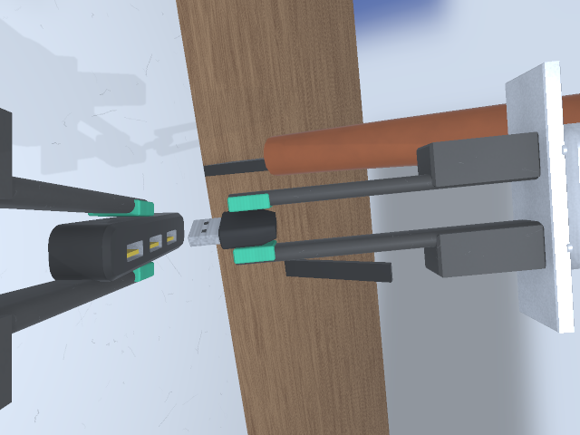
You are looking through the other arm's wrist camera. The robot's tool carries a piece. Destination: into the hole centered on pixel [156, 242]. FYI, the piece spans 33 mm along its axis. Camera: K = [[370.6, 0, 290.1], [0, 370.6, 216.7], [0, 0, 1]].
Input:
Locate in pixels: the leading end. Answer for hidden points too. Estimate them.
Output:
(192, 233)

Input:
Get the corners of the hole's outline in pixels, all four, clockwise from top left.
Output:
(149, 237), (161, 234), (162, 247), (150, 252)

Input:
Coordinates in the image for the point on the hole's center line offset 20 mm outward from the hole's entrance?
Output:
(210, 242)

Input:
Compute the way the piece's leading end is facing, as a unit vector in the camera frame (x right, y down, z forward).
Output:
[-0.99, 0.10, 0.03]

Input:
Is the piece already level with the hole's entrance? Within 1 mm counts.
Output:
no

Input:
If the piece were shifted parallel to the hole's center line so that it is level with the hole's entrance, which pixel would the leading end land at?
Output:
(161, 233)

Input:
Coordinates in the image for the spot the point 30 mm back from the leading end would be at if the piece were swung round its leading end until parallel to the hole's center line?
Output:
(269, 232)

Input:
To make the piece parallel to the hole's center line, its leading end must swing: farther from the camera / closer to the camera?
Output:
closer

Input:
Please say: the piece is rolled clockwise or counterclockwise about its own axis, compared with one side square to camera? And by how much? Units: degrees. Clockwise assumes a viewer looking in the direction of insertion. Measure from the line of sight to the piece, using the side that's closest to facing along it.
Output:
counterclockwise, 34.2 degrees

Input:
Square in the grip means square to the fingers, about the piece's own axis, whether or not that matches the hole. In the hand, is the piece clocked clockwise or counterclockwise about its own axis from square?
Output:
counterclockwise

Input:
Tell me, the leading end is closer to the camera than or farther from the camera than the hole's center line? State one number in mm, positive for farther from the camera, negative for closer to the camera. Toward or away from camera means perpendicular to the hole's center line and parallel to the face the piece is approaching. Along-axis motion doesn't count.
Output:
6

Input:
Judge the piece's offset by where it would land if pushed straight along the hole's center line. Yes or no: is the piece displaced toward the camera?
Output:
No

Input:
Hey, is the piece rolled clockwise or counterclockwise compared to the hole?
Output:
counterclockwise

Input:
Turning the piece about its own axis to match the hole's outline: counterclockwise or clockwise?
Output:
clockwise

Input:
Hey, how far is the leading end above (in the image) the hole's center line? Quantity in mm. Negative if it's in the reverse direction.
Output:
4

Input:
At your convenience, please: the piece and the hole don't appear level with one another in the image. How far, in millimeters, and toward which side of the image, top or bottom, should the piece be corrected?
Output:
Toward the bottom, 4 mm

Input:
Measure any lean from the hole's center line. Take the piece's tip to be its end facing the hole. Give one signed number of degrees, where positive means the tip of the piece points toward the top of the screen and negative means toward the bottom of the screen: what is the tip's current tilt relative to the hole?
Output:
-4.9

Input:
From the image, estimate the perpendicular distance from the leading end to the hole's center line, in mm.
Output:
7 mm
